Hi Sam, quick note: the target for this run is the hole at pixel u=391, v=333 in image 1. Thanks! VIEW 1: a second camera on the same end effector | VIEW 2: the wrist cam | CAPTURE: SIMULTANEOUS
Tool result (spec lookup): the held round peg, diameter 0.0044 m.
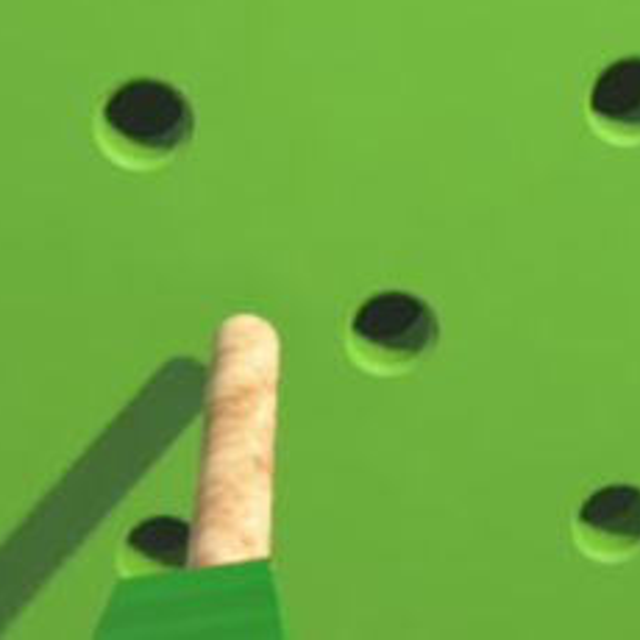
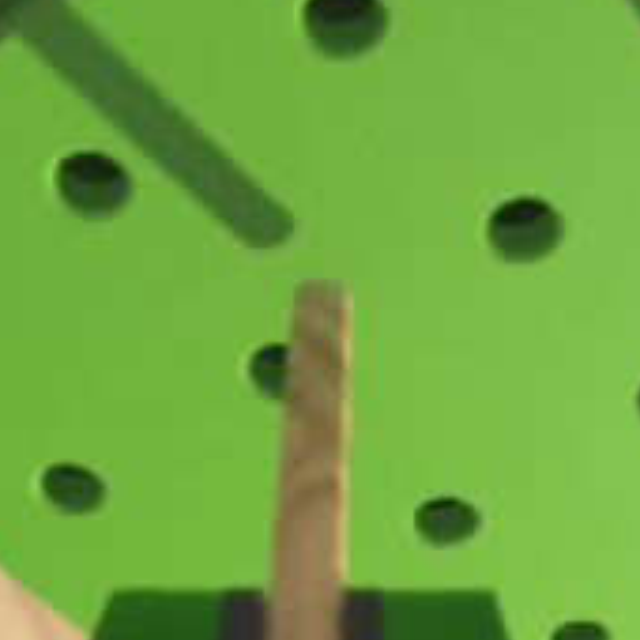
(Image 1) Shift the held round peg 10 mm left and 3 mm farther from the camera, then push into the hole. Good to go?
No. That move goes the wrong way. Tilt the held round peg's back end 5.9 deg right and 3.3 deg closer to the camera, pivoting on its tip. Shift the held round peg 10 mm right and 3 mm farther from the camera. Then guide it straight in.
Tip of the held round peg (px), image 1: (244, 344)
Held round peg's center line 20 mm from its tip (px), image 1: (228, 554)
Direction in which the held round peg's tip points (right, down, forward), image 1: [0.00, -0.33, 0.95]
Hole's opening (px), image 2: (281, 372)
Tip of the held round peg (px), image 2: (321, 302)
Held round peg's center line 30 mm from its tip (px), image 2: (306, 579)
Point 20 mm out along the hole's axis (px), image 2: (283, 558)
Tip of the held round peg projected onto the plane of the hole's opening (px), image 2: (320, 275)
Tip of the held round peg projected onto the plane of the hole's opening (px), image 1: (242, 319)
